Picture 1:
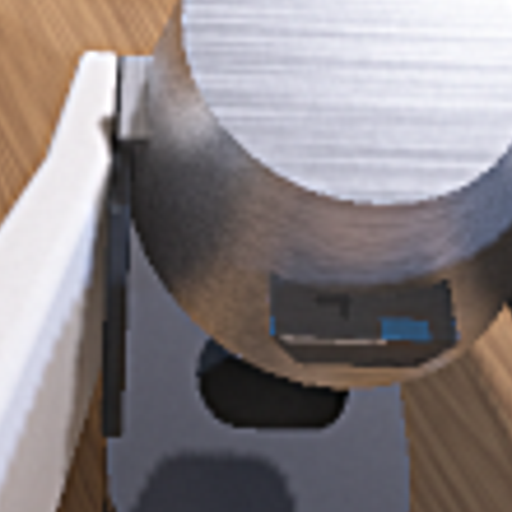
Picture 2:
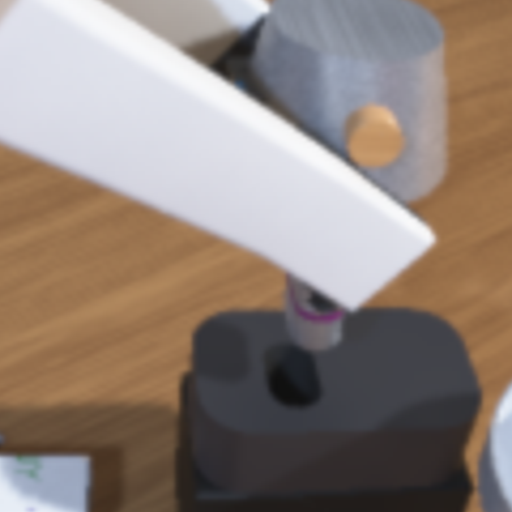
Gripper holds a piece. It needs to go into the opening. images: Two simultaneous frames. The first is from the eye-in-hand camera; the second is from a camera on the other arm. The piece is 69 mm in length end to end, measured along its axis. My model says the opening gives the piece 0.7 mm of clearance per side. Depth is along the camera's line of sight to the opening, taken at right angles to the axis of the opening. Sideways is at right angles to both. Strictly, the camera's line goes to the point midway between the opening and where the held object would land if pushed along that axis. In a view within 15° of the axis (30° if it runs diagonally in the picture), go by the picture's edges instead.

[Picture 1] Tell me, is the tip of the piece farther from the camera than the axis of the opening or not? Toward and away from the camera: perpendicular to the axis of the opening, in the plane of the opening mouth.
Yes

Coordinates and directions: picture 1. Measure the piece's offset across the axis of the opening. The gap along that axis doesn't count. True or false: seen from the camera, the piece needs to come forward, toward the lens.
True

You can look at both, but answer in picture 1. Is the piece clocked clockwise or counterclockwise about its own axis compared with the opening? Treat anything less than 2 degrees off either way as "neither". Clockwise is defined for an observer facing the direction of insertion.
neither

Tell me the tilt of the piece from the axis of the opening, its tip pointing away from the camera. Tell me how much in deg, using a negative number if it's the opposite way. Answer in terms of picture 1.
0

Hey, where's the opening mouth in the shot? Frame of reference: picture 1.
(272, 377)

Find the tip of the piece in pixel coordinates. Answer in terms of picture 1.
(283, 317)

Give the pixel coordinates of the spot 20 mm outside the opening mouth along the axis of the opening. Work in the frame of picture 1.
(286, 322)

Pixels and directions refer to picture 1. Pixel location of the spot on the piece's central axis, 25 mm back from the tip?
(303, 234)

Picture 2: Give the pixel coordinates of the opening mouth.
(291, 374)

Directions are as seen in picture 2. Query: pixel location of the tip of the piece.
(310, 321)

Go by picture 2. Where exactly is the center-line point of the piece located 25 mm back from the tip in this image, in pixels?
(325, 224)

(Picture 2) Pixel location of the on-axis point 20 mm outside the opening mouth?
(303, 305)

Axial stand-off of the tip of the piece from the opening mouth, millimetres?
15.6 mm

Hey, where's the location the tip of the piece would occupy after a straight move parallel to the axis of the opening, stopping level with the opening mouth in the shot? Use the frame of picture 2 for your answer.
(300, 374)

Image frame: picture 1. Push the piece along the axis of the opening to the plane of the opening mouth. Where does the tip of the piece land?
(272, 360)

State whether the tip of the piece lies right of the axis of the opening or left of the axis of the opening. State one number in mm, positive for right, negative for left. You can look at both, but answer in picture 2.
1.9

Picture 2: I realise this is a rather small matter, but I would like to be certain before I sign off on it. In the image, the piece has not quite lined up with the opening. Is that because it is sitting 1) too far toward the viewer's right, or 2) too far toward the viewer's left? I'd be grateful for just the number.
1
